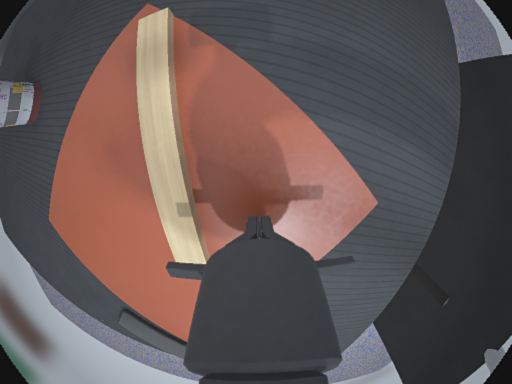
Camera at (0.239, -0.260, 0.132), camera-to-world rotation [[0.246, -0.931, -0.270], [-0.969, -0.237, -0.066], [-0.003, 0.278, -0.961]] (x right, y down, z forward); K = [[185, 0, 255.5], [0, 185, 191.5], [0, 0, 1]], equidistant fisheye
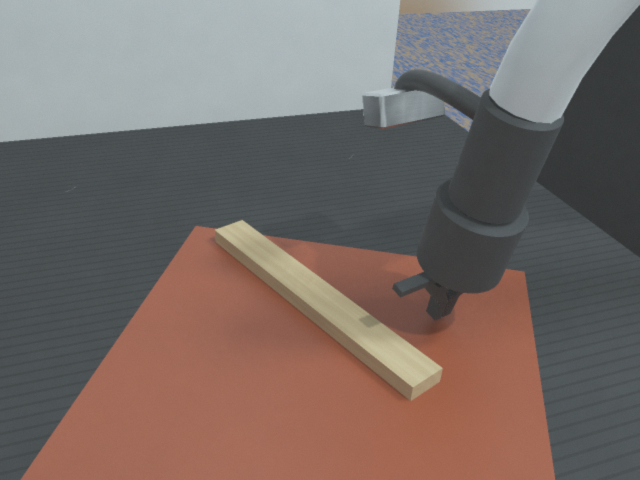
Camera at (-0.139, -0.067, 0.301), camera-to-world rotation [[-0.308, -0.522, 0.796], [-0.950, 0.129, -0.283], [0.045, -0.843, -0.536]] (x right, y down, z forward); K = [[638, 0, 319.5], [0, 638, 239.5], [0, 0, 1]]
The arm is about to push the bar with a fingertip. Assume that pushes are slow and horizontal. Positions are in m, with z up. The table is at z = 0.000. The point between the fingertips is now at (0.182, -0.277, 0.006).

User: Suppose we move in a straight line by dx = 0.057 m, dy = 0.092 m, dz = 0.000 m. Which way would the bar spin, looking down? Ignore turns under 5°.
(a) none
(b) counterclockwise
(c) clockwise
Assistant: a
